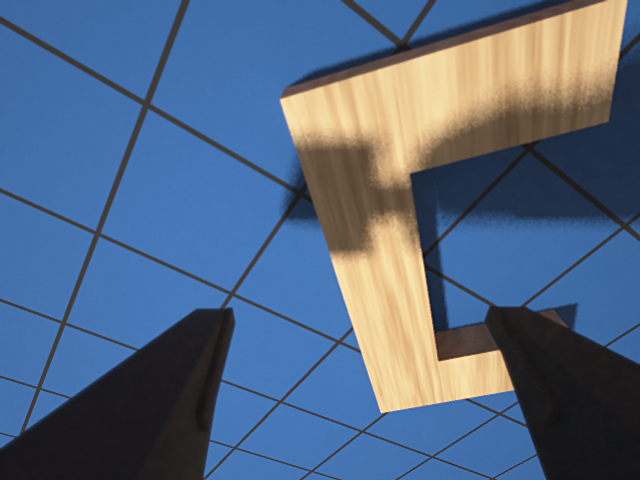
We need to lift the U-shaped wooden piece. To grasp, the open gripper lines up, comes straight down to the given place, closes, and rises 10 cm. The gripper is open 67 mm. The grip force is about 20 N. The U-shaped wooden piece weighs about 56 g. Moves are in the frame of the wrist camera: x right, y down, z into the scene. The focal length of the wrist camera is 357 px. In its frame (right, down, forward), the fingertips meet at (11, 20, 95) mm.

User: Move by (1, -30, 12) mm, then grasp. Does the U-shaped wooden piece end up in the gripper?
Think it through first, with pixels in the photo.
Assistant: Open fingertips: (245, 207) and (469, 206)
Their height above the table: 11 mm
Way in: clear.
The fingers overlap it by 3 mm from their tips.
Width at the pads: 30 mm
Once gripped, the pads press on it about 15° from head-on.
Weight: about 56 g
Center of mass: (429, 269), 37 mm horizontally from the middle of where it's gripped
The pads can hold that.
Answer: Yes

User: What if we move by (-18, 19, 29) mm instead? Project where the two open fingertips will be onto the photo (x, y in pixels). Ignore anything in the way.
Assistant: (202, 351) and (394, 350)

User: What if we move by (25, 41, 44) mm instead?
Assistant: (325, 397) and (497, 395)

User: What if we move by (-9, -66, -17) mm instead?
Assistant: (173, 28) and (479, 30)

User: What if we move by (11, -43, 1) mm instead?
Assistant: (276, 153) and (525, 153)
